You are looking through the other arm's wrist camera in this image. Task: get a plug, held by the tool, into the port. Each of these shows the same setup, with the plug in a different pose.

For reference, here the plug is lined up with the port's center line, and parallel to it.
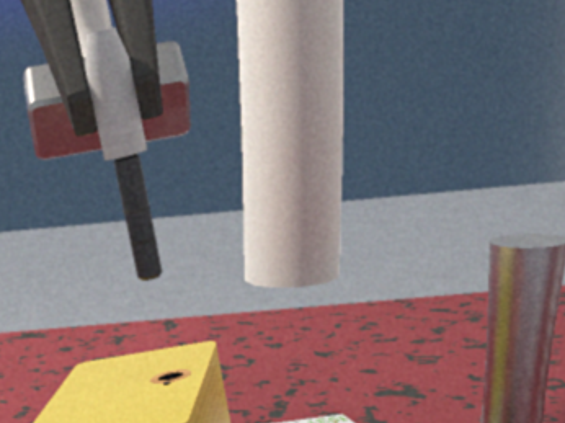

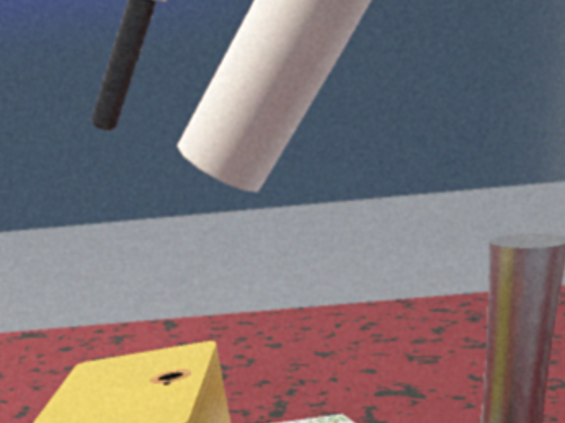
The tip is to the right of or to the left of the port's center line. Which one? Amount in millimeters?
4 mm left
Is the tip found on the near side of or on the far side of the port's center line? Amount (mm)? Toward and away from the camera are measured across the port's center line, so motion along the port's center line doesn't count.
2 mm to the far side
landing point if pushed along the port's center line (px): [154, 378]

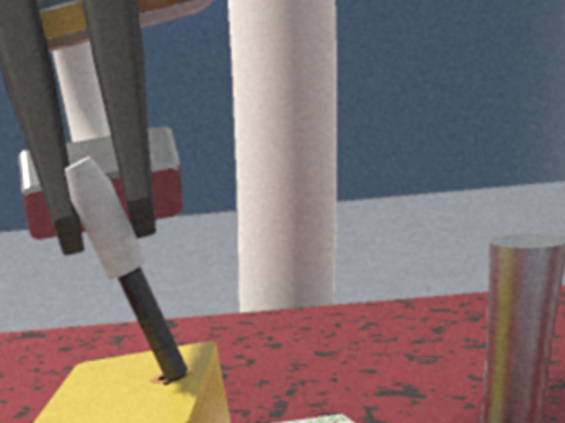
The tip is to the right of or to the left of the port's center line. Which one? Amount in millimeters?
2 mm right
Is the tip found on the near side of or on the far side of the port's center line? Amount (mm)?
4 mm to the near side
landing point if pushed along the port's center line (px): [178, 379]

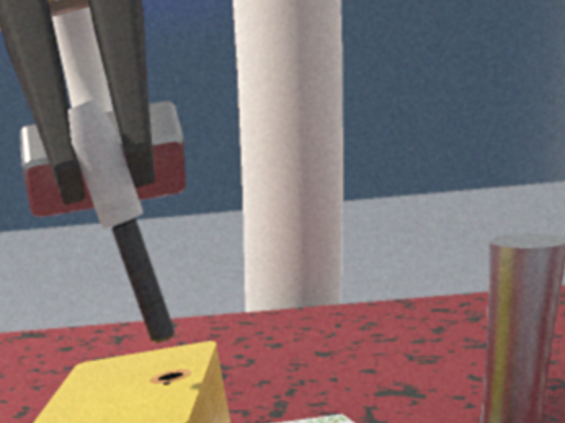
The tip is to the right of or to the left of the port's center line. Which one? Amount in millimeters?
0 mm
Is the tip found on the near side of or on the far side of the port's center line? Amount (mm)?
9 mm to the near side
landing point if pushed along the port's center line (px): [173, 386]
